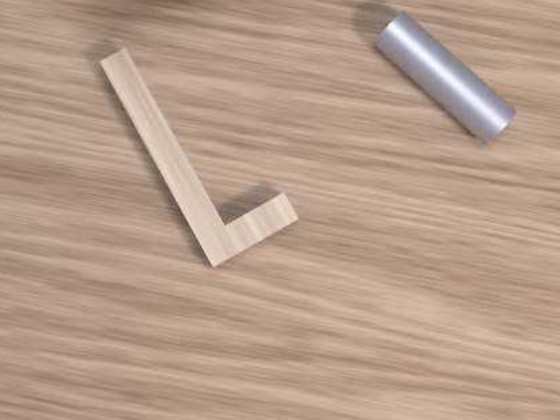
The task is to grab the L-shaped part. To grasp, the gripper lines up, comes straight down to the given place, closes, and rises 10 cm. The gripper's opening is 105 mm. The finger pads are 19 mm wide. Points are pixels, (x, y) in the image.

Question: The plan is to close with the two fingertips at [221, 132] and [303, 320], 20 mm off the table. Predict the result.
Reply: A finger catches its edge, and pushes it aside.
